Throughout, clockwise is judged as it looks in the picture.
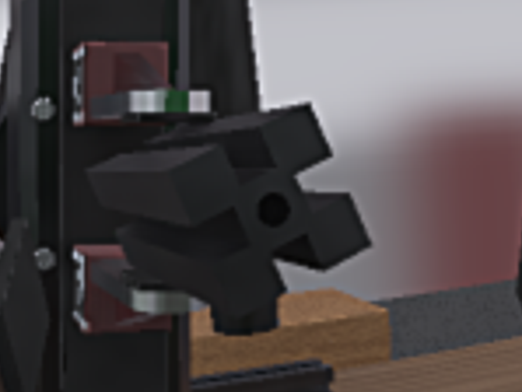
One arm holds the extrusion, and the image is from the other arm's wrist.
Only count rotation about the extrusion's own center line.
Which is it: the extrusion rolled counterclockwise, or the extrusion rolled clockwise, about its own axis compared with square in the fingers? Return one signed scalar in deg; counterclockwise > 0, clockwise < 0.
25

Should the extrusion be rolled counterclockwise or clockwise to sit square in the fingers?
clockwise
